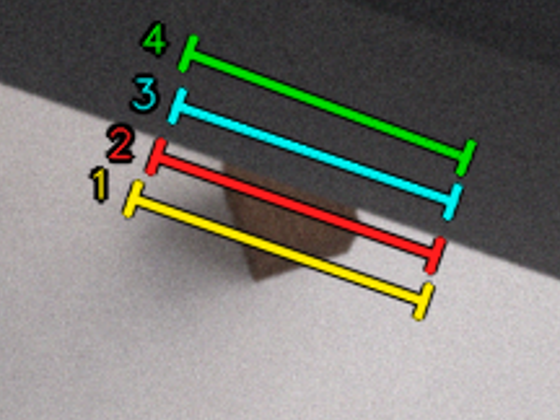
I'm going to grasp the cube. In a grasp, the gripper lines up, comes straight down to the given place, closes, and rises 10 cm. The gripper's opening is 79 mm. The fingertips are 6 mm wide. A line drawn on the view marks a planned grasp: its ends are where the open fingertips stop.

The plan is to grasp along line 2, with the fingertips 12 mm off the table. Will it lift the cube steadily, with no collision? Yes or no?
Yes
